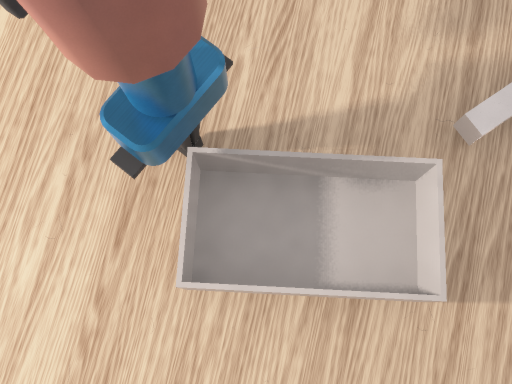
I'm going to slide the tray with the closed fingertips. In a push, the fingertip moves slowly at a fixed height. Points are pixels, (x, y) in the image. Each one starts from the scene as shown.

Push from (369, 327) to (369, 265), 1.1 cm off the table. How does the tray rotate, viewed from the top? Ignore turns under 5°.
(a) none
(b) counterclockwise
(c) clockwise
b

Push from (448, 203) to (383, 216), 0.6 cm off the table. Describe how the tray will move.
It slides along with almost no turn.

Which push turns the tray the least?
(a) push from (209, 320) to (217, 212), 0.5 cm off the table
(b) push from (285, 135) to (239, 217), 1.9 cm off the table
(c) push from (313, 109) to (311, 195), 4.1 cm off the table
(c)
